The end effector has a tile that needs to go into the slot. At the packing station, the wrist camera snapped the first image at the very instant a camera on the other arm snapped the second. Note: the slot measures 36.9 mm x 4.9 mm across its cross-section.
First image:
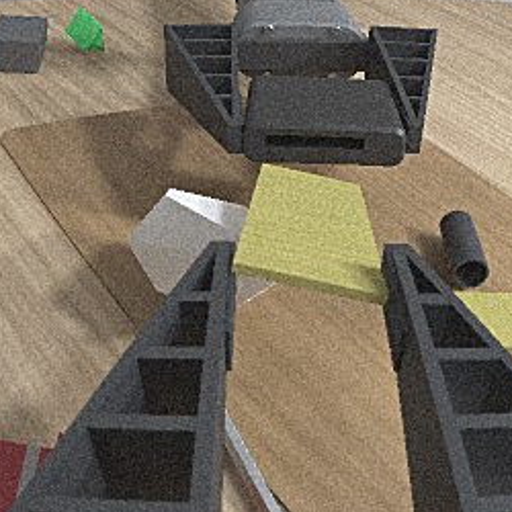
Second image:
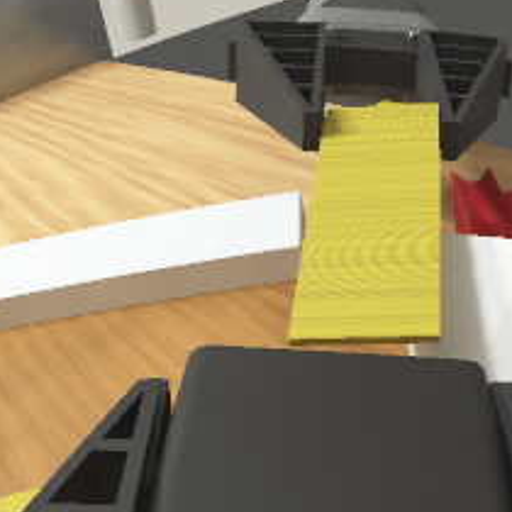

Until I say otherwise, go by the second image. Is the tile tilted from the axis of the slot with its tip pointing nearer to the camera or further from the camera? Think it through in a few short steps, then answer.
Tip at (363, 341)
50 mm back along its center line: (375, 198)
If it were straight, that would be at (362, 238)
The difference has a component of 43.4 px nearer to the camera
At about 3.26 px/mm, that's 43.4 / 3.26 = 13.3 mm
Its rear end leans asin(13.3 / 50) = 15° that way, so its tip points further from the camera
Answer: Further
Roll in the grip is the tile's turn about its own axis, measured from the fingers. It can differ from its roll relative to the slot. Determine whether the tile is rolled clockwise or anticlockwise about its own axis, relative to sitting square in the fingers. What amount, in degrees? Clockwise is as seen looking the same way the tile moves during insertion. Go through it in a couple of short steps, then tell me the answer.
Across its tip, its midline runs from (288, 342) to (440, 339)
Square in the fingers, that would run from (287, 333) to (439, 348)
So it's rolled about 11° clockwise
Answer: Clockwise, 11 deg
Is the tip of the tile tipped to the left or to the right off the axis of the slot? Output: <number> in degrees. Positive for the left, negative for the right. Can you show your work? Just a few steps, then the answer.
Tip at (363, 341)
50 mm back along its center line: (375, 198)
If it were straight, that would be at (362, 238)
The difference has a component of 13.0 px to the right
At about 3.67 px/mm, that's 13.0 / 3.67 = 3.5 mm
Its rear end leans asin(3.5 / 50) = 4° that way, so its tip points to the left
Answer: 4
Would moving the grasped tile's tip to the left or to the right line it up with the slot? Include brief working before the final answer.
Tip at (363, 341), slot at (356, 374)
Gap along the axis ≈ 18.6 mm
Pushed straight in, it lands at (364, 392)
Its miss has a component of 7.5 px to the right
Scale that way ≈ 4.86 px/mm
Offset = 7.5 / 4.86 = 1.5 mm
Answer: Left
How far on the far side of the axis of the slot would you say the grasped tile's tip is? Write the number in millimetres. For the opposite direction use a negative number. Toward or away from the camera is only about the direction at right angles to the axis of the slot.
4.6
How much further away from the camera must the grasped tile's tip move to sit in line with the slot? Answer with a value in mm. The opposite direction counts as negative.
-4.6
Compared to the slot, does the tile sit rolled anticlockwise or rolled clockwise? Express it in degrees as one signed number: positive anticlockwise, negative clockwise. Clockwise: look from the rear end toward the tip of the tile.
-10
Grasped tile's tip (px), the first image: (310, 177)
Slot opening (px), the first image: (314, 142)
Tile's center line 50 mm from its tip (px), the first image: (310, 221)
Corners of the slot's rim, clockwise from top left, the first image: (264, 134), (365, 138), (363, 149), (264, 146)
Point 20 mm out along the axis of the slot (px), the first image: (317, 168)
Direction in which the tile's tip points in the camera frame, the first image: [0.01, -0.40, 0.92]
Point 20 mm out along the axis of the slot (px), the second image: (356, 320)
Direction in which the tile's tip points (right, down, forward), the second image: [-0.08, 0.82, -0.56]
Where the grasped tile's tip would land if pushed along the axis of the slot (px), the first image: (308, 152)
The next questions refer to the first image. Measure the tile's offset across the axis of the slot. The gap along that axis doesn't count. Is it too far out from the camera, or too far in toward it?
Too far out from the camera, 4.2 mm.
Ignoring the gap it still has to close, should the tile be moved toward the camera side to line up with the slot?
Yes
